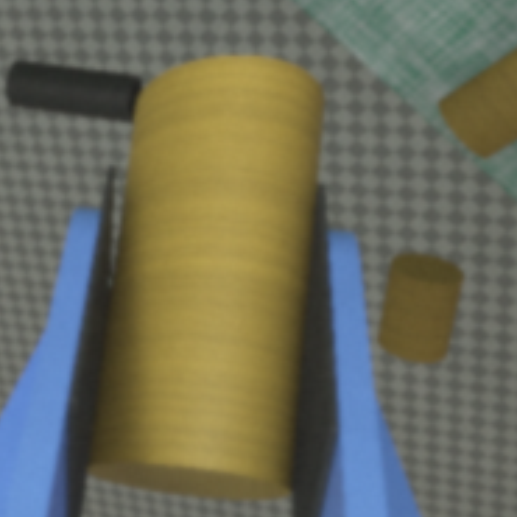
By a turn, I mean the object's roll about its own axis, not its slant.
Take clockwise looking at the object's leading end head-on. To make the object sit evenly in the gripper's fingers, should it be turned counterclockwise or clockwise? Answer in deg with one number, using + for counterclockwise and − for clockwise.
-17
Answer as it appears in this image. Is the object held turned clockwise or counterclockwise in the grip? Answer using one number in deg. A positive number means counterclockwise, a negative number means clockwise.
-17
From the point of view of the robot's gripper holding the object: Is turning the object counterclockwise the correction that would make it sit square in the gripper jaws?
yes
